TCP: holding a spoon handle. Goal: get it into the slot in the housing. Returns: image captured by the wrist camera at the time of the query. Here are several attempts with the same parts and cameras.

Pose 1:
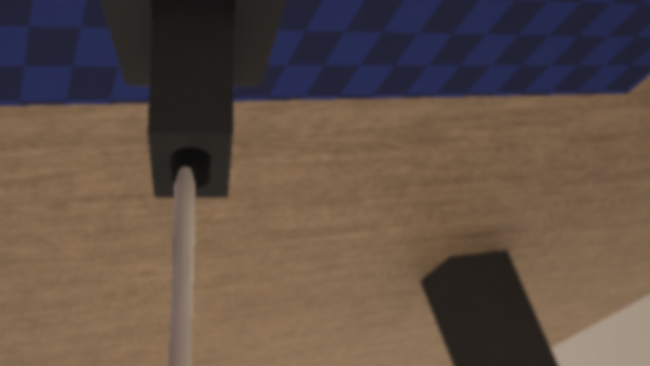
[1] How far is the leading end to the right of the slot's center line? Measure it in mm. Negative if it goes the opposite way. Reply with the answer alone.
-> -1.0
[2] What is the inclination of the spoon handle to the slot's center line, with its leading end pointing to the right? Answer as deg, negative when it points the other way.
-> 0.1
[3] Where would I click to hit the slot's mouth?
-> x=190, y=169
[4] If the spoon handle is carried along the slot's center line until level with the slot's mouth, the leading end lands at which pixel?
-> x=185, y=173

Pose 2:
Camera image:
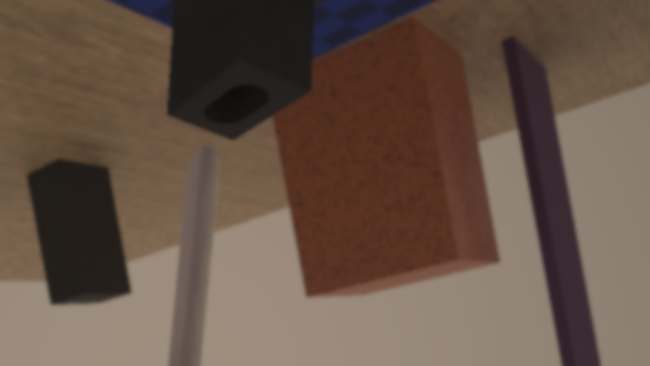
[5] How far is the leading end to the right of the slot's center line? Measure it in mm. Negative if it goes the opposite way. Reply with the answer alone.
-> -5.2
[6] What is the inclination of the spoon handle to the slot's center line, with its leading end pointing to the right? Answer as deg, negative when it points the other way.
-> 2.7
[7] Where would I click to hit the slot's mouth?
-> x=236, y=105
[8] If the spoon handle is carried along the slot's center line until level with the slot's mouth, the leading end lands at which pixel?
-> x=207, y=105

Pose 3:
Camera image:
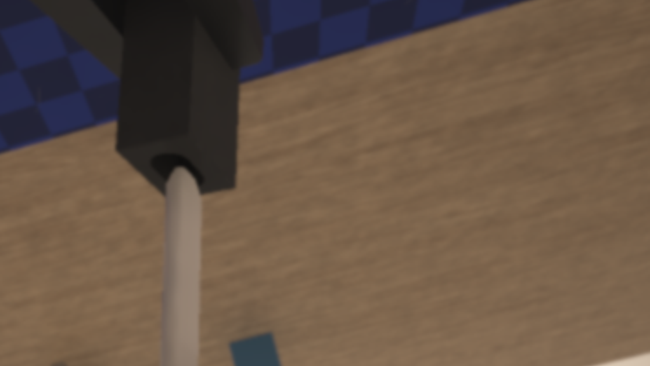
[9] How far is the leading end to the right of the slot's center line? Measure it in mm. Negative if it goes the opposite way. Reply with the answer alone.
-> 1.4
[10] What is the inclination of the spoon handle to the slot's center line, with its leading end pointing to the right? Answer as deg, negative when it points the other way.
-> -1.2
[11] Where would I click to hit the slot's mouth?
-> x=177, y=171
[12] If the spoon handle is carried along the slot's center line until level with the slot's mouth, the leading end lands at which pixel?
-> x=184, y=174

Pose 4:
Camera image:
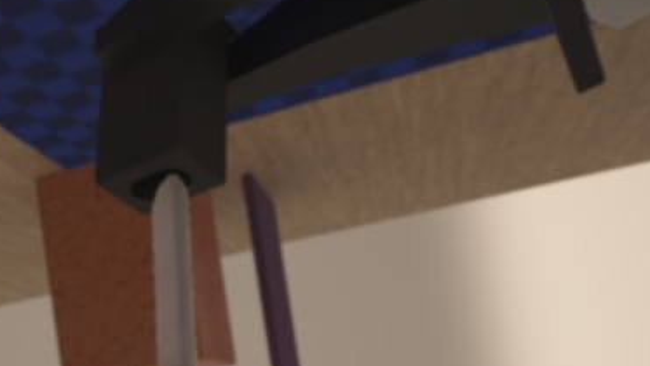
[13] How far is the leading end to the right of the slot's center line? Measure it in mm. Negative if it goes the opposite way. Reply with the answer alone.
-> 1.8
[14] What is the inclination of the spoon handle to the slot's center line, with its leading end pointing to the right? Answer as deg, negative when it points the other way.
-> -3.9
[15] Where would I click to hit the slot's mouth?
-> x=159, y=185
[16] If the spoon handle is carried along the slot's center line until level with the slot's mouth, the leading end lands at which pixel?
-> x=168, y=181
